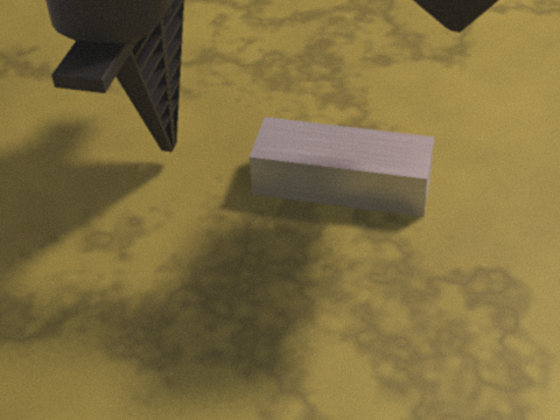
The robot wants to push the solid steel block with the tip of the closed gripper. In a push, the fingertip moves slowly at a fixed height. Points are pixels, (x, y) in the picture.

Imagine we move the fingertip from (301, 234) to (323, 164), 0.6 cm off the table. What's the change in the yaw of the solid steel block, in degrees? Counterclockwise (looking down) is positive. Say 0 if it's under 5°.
-34
